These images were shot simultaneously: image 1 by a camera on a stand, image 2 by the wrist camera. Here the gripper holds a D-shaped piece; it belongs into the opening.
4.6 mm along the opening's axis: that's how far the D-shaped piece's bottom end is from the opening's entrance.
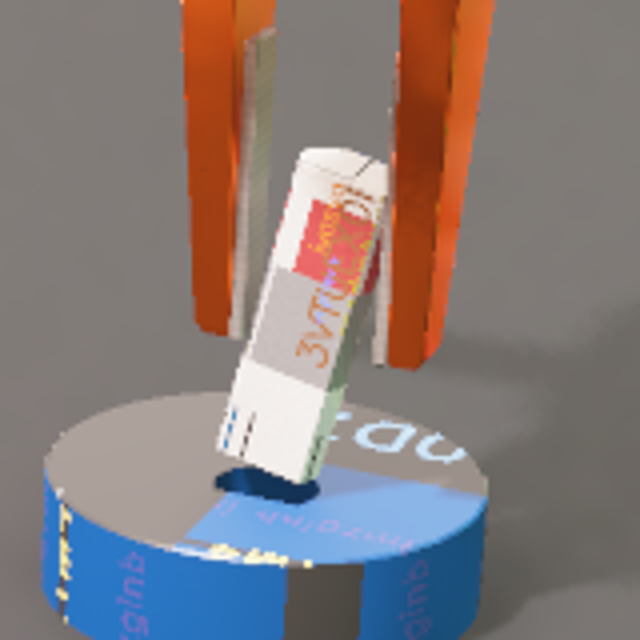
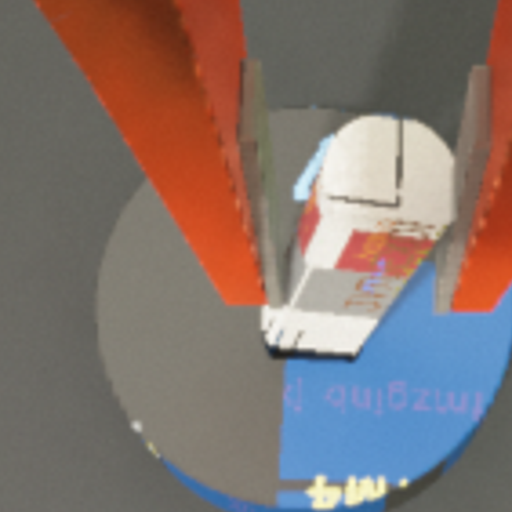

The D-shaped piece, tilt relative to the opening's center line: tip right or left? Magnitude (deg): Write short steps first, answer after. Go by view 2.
Tip at x=313, y=320
30 mm back along its center line: x=362, y=234
If it were straight, that would be at x=306, y=230
The difference has a component of 55.4 px right
At about 8.62 px/mm, that's 55.4 / 8.62 = 6.4 mm
Its upper end leans asin(6.4 / 30) = 12° that way, so its tip points left
Final answer: 12° left
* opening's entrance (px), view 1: x=266, y=486
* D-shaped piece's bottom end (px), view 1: x=269, y=456
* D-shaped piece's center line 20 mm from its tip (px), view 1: x=306, y=329
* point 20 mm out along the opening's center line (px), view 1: x=274, y=352
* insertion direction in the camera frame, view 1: [-0.08, 0.88, 0.46]
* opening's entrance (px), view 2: x=314, y=332
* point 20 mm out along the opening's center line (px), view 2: x=309, y=279
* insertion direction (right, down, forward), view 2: [0.00, 0.18, 0.98]
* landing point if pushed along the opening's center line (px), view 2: x=314, y=331
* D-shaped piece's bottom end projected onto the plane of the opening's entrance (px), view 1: x=267, y=486
